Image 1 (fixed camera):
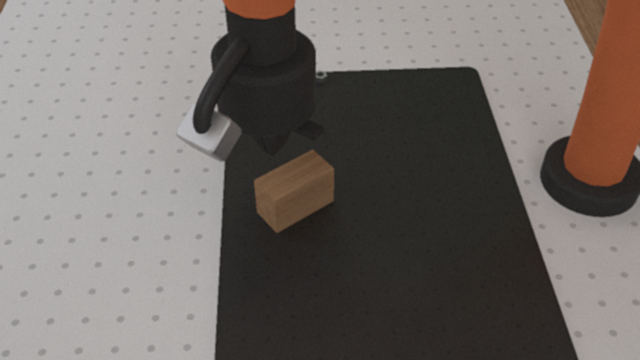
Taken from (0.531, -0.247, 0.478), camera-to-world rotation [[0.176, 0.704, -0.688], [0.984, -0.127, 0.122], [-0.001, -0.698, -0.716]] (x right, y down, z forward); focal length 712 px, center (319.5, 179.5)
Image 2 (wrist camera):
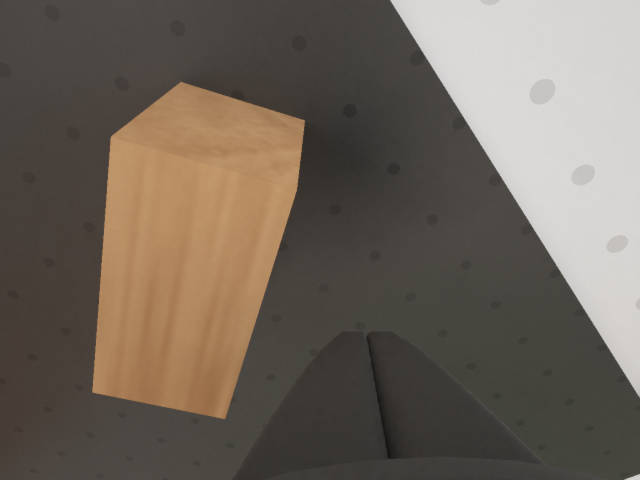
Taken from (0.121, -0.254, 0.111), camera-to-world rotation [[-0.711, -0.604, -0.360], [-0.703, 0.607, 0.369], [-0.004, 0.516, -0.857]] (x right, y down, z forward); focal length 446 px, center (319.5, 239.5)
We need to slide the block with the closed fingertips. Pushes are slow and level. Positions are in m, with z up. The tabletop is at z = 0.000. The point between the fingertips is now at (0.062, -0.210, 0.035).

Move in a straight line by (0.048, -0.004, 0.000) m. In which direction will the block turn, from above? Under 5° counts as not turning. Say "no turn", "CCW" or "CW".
CCW

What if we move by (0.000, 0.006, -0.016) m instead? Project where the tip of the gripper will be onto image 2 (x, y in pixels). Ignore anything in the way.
(345, 308)

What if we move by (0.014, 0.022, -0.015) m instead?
(263, 317)

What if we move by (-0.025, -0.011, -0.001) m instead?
(472, 370)
